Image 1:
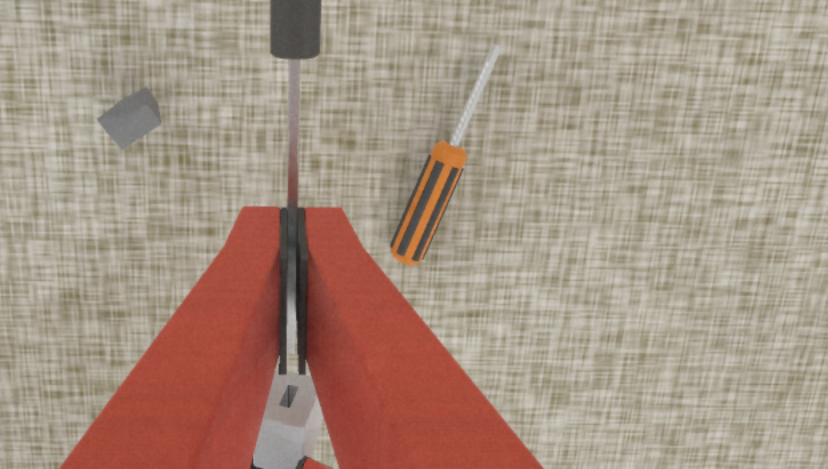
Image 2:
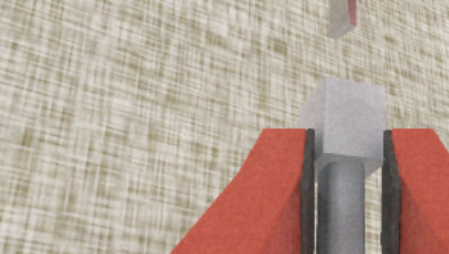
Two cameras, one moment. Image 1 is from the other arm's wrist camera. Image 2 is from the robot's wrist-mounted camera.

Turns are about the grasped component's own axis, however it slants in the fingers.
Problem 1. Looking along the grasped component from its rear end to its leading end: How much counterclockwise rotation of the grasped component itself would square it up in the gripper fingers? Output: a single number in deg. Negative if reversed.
19
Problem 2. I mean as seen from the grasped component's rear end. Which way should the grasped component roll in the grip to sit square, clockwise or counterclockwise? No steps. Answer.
counterclockwise
